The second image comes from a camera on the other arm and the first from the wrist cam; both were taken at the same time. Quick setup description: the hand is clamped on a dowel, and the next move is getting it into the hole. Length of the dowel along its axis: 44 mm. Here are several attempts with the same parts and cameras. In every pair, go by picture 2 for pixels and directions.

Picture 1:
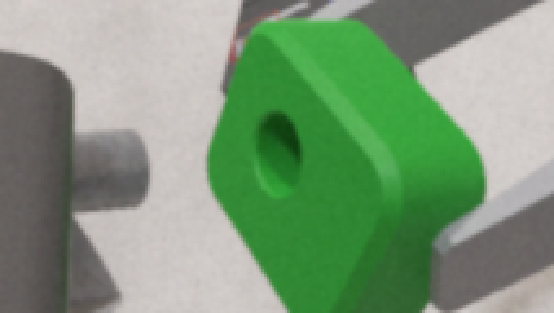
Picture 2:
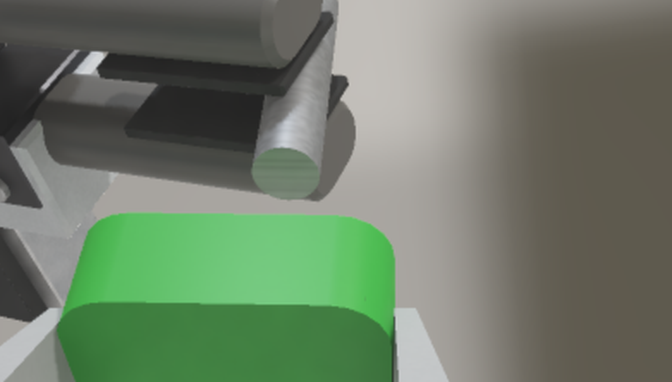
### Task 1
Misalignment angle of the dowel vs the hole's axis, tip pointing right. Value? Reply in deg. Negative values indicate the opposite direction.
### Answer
0
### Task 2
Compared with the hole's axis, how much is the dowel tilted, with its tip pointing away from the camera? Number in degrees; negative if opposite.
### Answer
0
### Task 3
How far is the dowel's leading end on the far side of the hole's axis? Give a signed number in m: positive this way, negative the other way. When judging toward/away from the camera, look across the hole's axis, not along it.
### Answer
0.0001
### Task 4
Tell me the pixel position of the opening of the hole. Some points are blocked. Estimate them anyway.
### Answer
[272, 284]
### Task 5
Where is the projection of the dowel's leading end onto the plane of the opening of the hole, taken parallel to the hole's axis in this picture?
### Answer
[270, 284]

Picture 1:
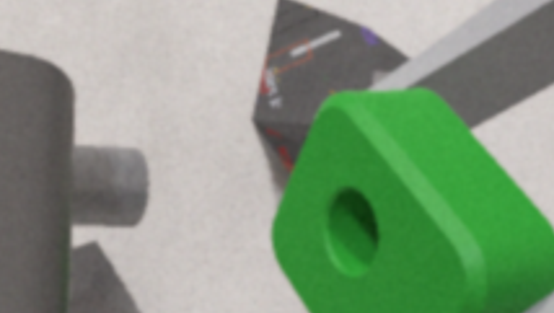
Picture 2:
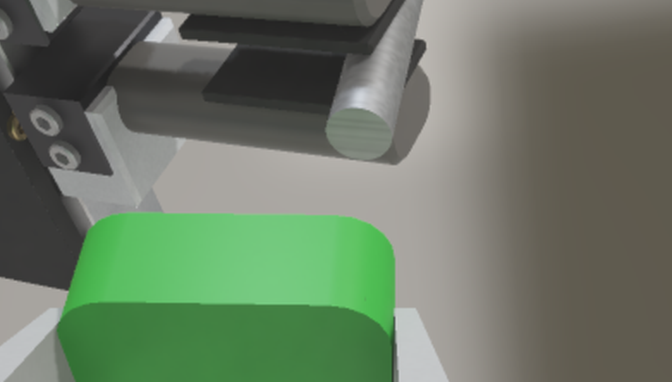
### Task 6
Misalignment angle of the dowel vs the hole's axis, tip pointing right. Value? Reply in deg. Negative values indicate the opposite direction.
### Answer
-7
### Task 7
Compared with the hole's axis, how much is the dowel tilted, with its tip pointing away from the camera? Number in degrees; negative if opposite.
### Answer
4
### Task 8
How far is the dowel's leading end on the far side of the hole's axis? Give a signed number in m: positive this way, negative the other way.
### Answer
-0.0035
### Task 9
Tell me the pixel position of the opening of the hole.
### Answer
[272, 284]
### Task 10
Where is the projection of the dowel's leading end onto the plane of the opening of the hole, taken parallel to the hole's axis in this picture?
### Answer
[348, 274]

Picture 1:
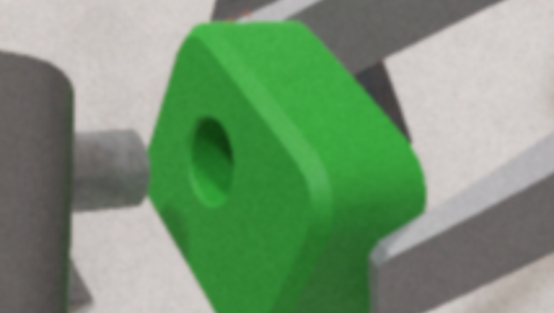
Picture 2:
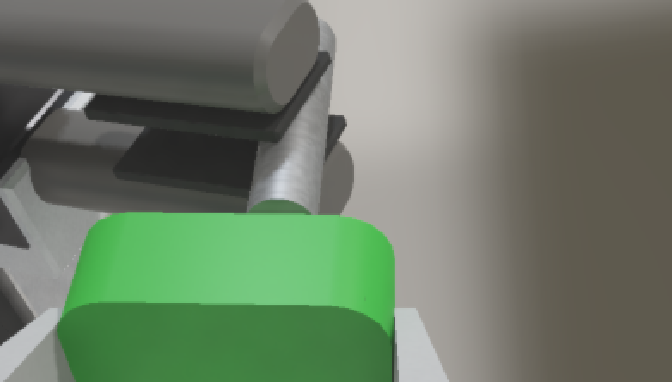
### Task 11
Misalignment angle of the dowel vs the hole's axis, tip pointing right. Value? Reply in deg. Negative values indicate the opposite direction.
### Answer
0
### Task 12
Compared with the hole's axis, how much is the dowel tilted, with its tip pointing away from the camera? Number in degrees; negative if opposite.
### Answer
0
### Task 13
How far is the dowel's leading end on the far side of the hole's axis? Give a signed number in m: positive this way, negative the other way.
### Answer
0.0000
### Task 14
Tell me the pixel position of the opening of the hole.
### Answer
[272, 284]
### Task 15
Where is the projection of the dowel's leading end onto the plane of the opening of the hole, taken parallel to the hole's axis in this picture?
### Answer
[272, 284]
